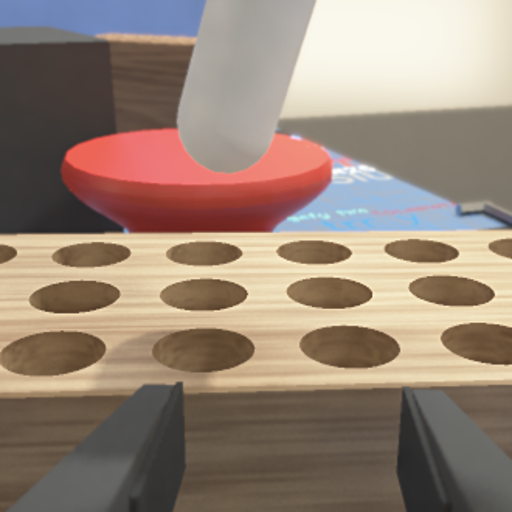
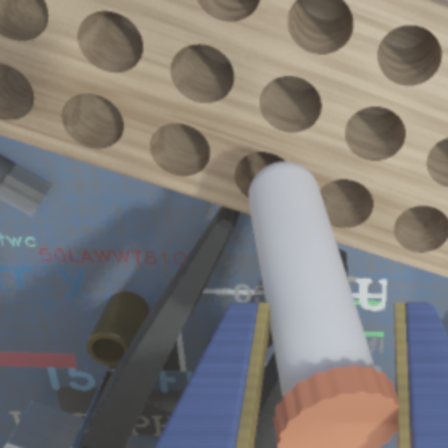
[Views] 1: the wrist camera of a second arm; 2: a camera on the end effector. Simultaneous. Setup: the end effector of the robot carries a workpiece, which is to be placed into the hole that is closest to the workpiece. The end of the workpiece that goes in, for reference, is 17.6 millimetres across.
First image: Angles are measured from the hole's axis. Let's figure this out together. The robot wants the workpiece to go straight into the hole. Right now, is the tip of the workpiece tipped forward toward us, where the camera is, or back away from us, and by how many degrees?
Back away from us, 2 degrees.
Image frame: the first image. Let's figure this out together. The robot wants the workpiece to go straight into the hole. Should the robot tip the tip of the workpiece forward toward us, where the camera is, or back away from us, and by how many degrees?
Forward toward us, 2 degrees.
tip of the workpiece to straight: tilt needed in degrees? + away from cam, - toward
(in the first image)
-2°
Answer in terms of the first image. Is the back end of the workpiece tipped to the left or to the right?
right
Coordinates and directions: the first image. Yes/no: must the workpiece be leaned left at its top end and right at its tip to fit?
yes
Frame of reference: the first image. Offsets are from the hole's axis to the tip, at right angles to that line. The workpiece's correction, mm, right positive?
-2.4 mm
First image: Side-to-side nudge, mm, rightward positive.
-2.4 mm
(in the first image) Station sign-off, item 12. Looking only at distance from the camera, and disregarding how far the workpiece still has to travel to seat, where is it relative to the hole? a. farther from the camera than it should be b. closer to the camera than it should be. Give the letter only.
b
